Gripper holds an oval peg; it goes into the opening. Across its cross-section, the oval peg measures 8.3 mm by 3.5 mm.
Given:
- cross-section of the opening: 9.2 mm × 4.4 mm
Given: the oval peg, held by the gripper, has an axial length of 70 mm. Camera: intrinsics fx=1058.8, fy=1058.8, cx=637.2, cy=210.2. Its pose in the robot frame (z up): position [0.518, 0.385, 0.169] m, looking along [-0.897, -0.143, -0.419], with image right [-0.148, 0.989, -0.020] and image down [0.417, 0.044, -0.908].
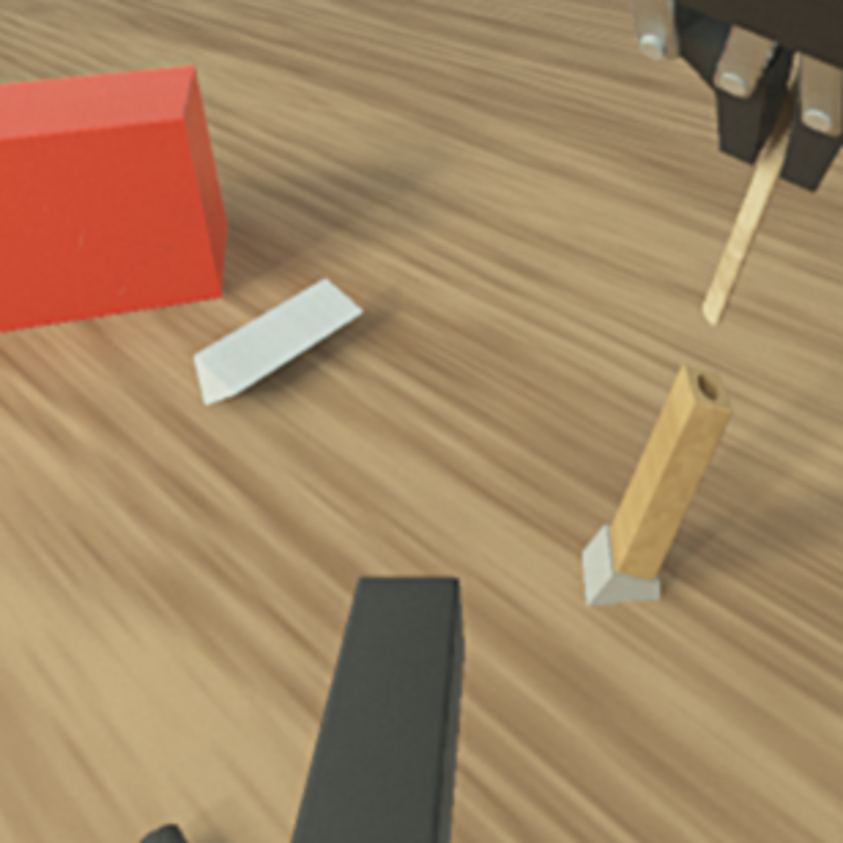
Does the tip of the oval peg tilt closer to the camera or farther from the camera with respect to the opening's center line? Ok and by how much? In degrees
farther, 5 degrees

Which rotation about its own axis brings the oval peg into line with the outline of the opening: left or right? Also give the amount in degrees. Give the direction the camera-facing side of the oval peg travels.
Hard to tell from this view: probably between 20 degrees left and 12 degrees right. A closer look or another angle would help.

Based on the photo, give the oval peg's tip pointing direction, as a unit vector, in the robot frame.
[0.01, -0.32, -0.95]

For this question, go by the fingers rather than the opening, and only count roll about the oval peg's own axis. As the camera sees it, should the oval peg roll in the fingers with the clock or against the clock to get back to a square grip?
with the clock

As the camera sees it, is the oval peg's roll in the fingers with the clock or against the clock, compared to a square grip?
against the clock

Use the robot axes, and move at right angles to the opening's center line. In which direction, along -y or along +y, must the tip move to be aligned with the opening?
+y

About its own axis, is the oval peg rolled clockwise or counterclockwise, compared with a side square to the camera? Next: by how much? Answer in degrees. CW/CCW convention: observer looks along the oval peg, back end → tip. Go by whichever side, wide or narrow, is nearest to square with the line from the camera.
Unclear from this view: somewhere between 15 degrees counterclockwise and 47 degrees counterclockwise. I'd look again from closer, or from another side.

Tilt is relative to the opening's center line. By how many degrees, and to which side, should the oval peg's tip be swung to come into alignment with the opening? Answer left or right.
2 degrees, left

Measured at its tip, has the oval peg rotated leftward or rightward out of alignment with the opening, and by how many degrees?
Rightward, 2°

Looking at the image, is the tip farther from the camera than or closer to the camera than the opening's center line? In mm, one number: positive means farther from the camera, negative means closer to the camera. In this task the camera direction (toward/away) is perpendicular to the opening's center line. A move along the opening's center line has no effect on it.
+11.3

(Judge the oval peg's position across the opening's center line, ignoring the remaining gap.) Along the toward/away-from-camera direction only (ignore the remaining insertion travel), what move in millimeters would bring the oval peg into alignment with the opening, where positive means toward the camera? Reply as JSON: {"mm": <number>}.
{"mm": 11.3}

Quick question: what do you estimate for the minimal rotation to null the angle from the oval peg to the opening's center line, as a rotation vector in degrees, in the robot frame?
[-2, -5, 1]

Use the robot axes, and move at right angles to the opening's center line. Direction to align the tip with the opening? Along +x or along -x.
+x

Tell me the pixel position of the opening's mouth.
[707, 387]

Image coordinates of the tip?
[711, 316]

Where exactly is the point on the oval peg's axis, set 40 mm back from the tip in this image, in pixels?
[778, 147]

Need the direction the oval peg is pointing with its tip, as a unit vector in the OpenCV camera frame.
[-0.29, 0.85, 0.43]

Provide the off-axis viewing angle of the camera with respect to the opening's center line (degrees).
62 degrees

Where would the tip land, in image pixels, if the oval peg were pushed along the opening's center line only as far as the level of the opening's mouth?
[694, 353]
